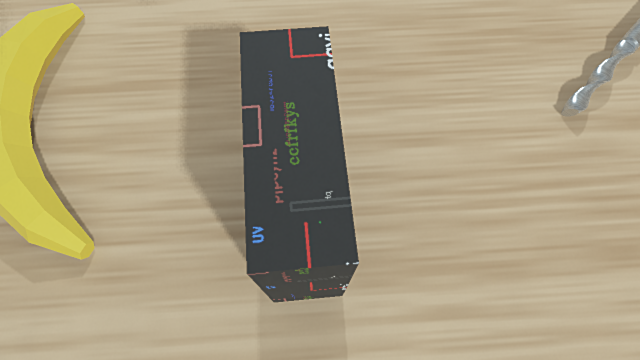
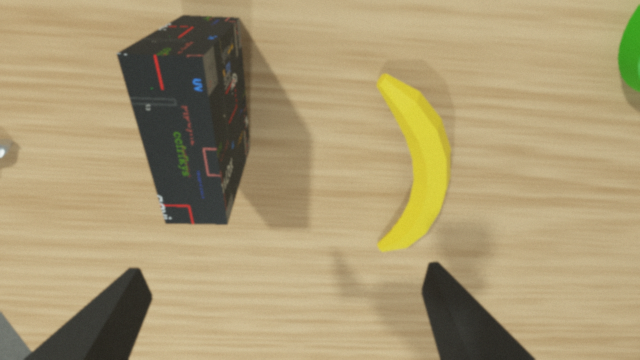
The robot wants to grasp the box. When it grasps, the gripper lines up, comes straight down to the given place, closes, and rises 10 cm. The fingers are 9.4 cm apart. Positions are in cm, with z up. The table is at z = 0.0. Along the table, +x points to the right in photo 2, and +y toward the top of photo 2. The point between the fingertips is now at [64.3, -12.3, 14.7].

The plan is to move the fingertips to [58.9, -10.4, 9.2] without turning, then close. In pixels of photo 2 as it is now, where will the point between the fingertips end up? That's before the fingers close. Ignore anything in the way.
[168, 150]

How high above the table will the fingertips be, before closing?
9.2 cm

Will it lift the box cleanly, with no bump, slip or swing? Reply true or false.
false

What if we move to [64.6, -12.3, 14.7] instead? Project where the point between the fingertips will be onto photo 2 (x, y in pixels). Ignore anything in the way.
[295, 279]

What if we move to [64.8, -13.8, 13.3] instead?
[303, 274]

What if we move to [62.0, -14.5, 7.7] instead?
[255, 201]
